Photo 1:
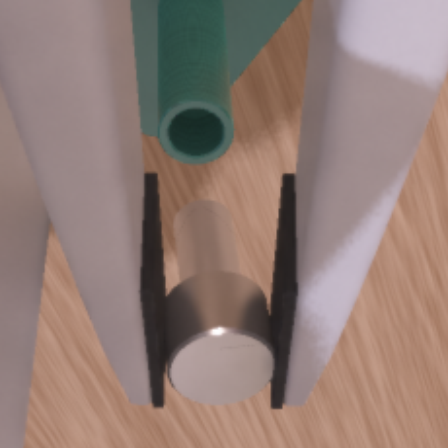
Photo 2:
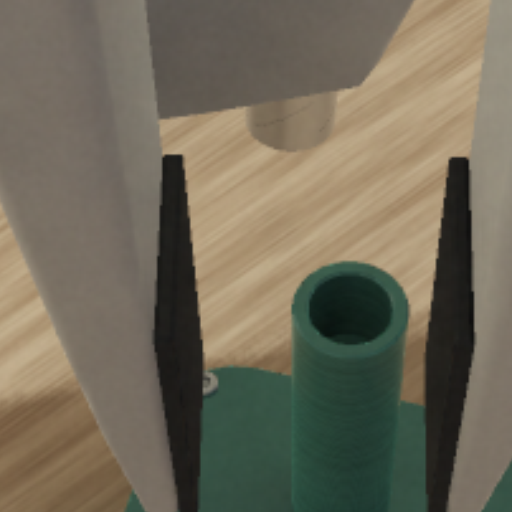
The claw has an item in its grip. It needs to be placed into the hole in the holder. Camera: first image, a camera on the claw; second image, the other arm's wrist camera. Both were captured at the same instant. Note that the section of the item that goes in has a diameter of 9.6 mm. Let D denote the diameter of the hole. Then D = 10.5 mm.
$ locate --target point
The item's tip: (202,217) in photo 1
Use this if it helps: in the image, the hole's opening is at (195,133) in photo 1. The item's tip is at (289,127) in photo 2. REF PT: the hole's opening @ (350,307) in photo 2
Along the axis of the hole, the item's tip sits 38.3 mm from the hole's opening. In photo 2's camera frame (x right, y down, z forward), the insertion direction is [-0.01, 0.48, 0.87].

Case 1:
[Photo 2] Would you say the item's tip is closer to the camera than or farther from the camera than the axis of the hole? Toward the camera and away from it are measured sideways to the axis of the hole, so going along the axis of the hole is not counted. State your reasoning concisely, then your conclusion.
Photo 2: tip at (289,127), hole at (350,307)
Photo 1: tip at (202,217), hole at (195,133)
Let g be the gap along the axis, d the offset away from photo 2's camera, and s the offset to the right in photo 2
s ≈ -7.5 mm
In photo 2 it looks 18.7 mm out along the axis: 0.56 g + 0.83 d + 0.02 s = 18.7
In photo 1 it looks 0.5 mm across the axis (right is positive): 0.91 d - 0.42 s = 0.5
Solving: g = 38.0 mm, d = -2.9 mm
Answer: Closer

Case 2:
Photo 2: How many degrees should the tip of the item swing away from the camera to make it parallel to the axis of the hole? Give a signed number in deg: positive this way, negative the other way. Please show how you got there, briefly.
Tip at (289,127)
10 mm back along its center line: (293,57)
If it were straight, that would be at (289,63)
The difference has a component of 6.0 px farther from the camera
At about 7.63 px/mm, that's 6.0 / 7.63 = 0.8 mm
Its rear end leans asin(0.8 / 10) = 5° that way, so its tip points closer to the camera
Answer: 5

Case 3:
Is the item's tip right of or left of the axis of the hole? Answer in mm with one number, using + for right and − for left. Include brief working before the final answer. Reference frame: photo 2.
Tip at (289,127), hole at (350,307)
Gap along the axis ≈ 38.3 mm
Pushed straight in, it lands at (289,325)
Its miss has a component of 60.7 px left
Scale that way ≈ 8.07 px/mm
Offset = 60.7 / 8.07 = 7.5 mm
Answer: -7.5
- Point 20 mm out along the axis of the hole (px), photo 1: (198,193)
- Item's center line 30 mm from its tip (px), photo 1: (219,349)
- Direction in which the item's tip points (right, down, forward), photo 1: [-0.10, -0.73, 0.68]
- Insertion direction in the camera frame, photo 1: [-0.04, -0.68, 0.73]
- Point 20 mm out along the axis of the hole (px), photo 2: (355,210)
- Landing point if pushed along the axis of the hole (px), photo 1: (196,95)

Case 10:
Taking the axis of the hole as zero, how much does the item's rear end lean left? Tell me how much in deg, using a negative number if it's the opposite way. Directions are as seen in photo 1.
-3

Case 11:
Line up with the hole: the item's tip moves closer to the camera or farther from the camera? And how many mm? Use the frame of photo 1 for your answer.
Farther, 8.1 mm
